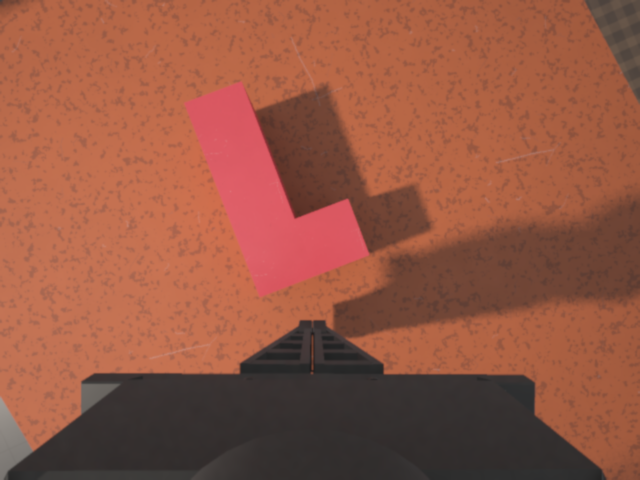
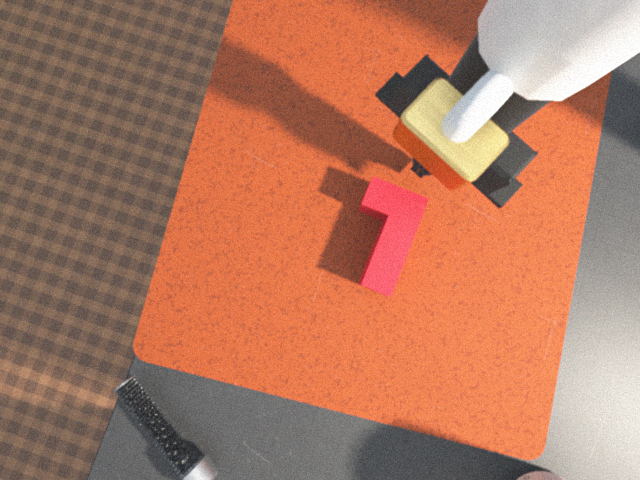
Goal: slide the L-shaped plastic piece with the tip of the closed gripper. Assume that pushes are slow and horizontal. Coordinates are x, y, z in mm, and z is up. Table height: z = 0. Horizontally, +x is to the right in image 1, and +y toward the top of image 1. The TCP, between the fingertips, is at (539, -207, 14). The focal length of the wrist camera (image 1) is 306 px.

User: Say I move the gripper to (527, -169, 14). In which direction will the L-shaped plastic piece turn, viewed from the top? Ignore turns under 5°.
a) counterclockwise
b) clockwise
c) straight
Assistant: c
